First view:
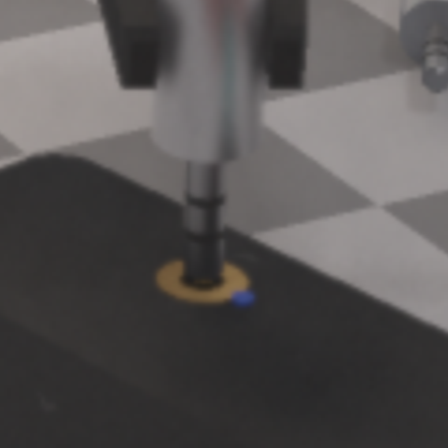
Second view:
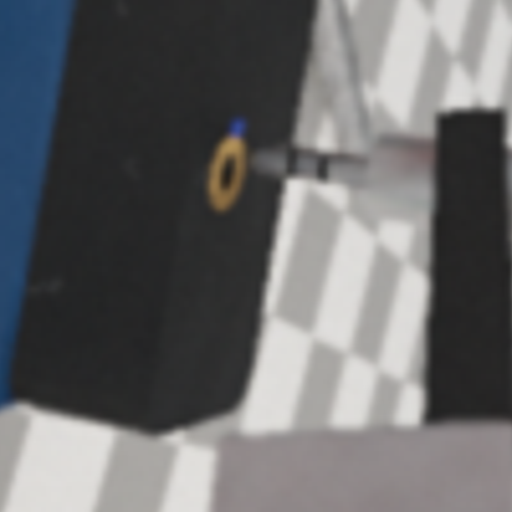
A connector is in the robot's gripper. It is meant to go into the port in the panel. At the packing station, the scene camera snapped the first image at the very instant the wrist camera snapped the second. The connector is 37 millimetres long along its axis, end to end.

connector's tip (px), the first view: (203, 275)
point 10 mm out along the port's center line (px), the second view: (314, 189)
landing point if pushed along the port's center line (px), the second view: (238, 153)
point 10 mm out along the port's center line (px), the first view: (204, 179)
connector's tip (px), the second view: (255, 157)
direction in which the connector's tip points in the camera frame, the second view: [-0.97, -0.13, 0.21]
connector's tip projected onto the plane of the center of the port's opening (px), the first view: (202, 296)
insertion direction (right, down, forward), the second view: [-0.96, -0.17, 0.24]
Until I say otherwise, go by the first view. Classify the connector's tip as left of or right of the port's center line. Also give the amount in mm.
right, 0.1 mm
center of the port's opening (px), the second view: (227, 172)
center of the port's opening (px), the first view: (202, 280)
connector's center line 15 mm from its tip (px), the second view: (388, 176)
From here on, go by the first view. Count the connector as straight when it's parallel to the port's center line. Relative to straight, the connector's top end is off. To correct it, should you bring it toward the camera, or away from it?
away
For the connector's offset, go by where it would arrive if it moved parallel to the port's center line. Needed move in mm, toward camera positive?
-3.0 mm
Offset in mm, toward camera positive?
3.0 mm
